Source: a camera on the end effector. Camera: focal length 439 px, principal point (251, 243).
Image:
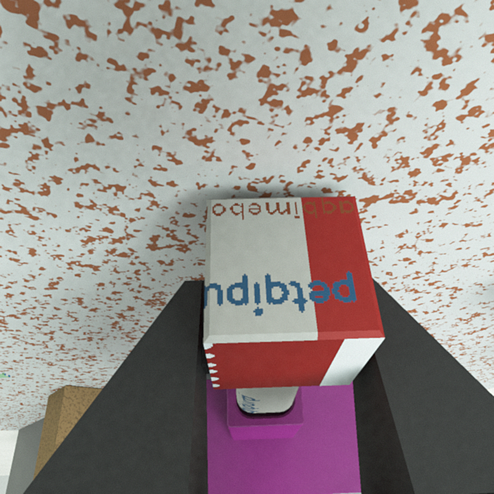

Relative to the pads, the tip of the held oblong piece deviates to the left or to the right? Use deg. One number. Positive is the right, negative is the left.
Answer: -1
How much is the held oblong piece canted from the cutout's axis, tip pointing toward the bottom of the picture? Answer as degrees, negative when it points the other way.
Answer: 3
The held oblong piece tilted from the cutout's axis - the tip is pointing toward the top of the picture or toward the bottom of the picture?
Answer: down
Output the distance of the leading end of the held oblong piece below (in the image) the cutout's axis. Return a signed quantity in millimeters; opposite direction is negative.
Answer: 0.4
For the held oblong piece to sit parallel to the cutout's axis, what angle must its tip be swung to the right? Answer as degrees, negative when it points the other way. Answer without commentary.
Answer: 1
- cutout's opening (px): (264, 398)
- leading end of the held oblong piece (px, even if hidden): (265, 396)
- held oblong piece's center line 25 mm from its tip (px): (268, 377)
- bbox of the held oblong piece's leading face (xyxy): [239, 382, 290, 410]
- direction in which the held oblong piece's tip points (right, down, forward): [-0.01, 0.54, 0.84]
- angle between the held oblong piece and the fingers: 93°
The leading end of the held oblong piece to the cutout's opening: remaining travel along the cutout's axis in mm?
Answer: Unclear when looking along the axis: roughly 0 to 15 mm. A look from the side would help.
